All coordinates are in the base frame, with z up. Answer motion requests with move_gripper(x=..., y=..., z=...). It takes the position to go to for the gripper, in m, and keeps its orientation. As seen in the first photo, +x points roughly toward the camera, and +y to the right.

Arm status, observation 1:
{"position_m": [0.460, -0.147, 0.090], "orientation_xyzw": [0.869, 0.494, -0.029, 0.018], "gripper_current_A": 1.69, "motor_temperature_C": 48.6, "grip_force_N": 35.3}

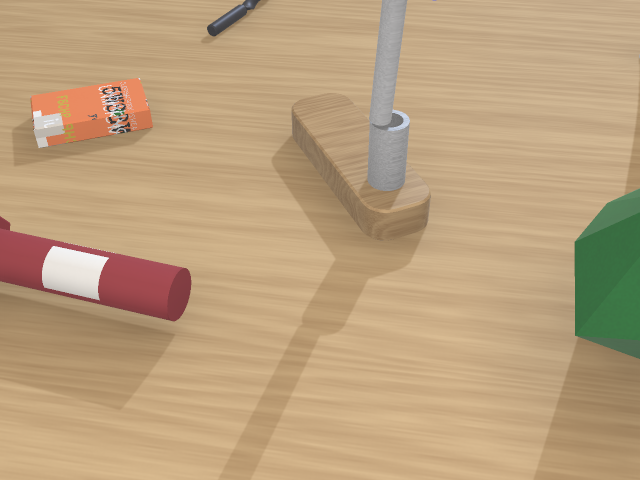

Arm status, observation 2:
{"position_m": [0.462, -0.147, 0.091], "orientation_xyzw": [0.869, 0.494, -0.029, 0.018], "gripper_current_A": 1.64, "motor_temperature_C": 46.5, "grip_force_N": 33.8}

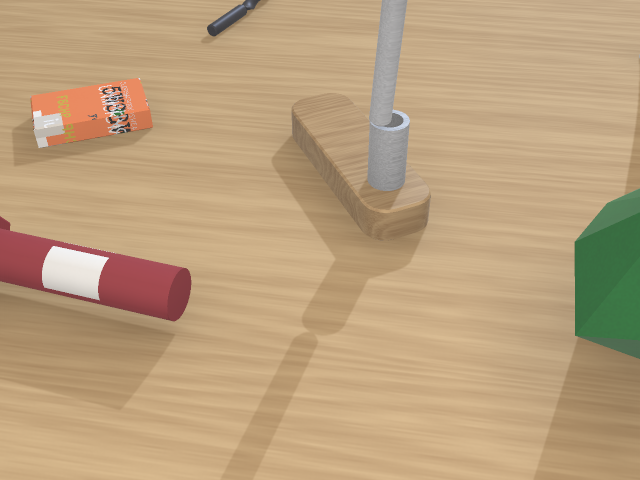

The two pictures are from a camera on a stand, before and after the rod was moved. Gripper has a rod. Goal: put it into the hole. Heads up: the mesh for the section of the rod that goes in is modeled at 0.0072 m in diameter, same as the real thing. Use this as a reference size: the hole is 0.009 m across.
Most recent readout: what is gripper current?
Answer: 1.64 A
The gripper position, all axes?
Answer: [0.462, -0.147, 0.091]
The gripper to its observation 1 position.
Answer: move_gripper(x=0.460, y=-0.147, z=0.090)
